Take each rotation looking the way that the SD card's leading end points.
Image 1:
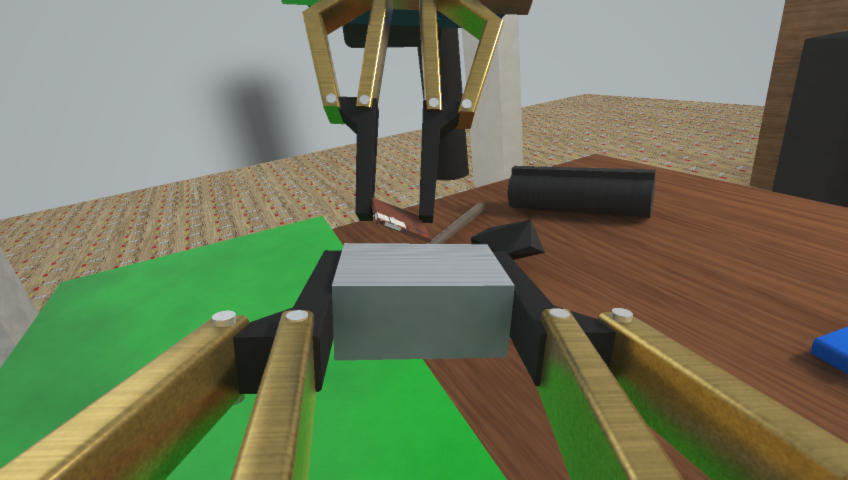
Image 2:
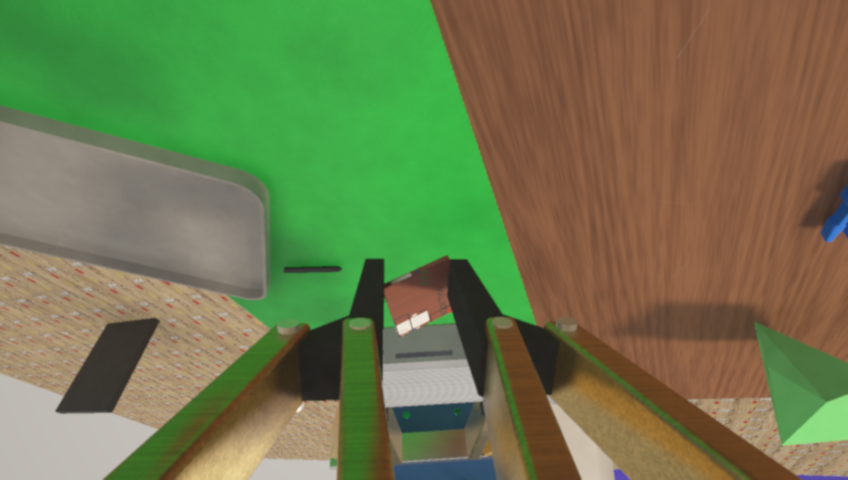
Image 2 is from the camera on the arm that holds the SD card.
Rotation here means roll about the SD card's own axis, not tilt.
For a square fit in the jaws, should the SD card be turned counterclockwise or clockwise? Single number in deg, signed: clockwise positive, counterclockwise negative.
23
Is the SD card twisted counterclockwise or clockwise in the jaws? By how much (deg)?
counterclockwise, 23°
